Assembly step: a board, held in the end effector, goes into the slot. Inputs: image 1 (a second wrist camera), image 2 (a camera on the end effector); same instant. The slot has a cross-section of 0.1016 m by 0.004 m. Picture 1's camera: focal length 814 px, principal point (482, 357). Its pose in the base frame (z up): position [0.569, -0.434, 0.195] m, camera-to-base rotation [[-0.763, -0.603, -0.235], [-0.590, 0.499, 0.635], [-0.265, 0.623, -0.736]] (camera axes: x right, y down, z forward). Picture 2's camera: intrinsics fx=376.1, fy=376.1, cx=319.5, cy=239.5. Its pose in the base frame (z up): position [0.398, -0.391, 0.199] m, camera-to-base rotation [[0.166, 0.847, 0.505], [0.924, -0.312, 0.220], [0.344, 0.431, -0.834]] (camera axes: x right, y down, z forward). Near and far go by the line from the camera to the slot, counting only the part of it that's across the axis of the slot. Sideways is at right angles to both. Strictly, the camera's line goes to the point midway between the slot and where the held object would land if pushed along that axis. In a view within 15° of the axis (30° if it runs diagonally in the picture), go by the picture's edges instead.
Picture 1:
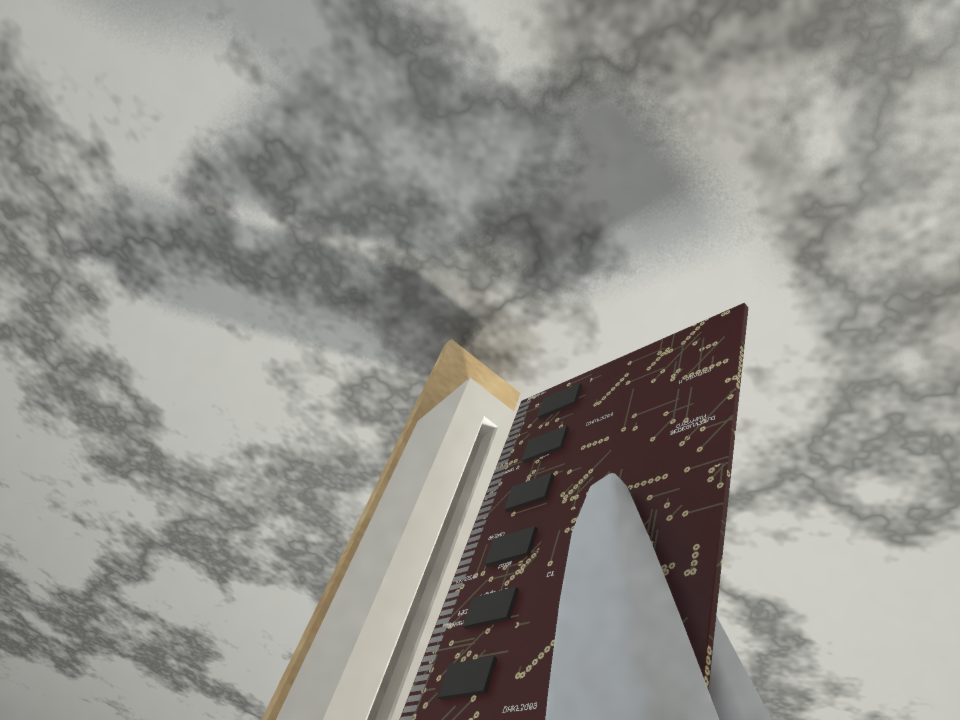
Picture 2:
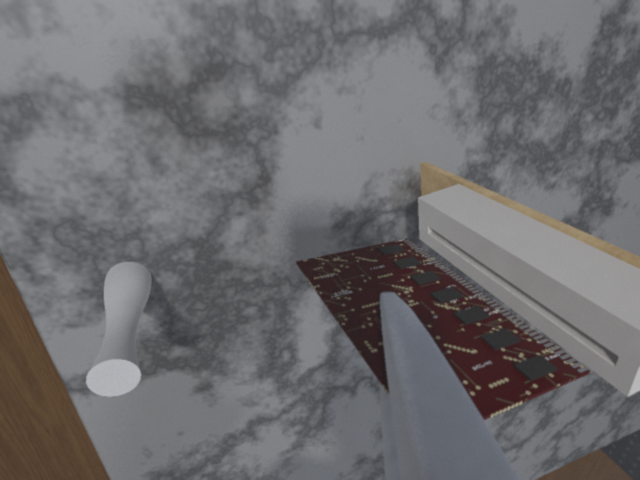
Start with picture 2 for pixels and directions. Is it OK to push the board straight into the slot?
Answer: Not yet. Swing the board's back end 5° down in the image and 9° farther from the camera, pivoting on its leading end. Then guide it straight in.
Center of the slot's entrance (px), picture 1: (430, 580)
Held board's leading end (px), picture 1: (461, 564)
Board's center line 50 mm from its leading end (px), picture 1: (662, 506)
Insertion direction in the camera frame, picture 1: [-0.59, 0.50, 0.63]
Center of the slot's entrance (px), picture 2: (497, 278)
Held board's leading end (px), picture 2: (475, 288)
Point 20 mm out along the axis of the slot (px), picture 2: (458, 294)
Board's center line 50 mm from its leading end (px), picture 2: (371, 318)
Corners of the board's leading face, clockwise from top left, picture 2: (410, 240), (583, 364), (581, 368), (410, 242)
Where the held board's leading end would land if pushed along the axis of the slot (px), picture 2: (498, 279)
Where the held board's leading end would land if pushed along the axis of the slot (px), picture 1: (429, 583)
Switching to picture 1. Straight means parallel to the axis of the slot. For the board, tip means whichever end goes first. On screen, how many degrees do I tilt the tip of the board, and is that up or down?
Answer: 10°, down
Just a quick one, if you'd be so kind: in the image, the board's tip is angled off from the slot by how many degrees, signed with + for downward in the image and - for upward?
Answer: -10°
